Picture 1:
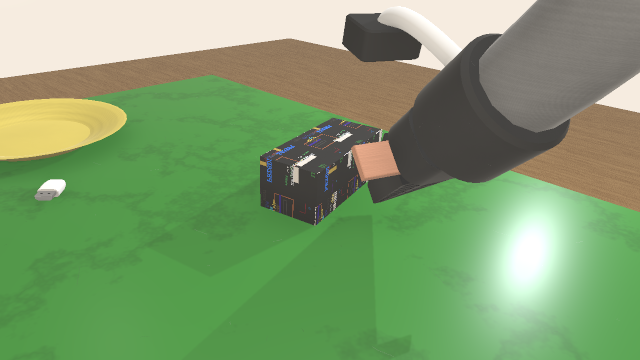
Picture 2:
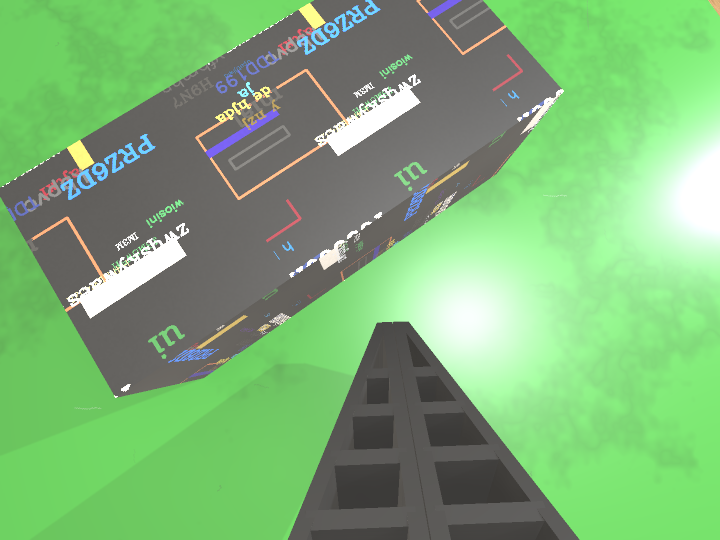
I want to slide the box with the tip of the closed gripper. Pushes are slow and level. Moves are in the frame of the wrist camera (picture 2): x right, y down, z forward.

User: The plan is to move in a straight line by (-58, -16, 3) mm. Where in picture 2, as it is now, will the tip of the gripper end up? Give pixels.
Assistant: (203, 291)

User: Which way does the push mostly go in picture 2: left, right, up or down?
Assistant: left

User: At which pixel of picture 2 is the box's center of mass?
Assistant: (302, 180)

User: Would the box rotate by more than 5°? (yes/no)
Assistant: yes
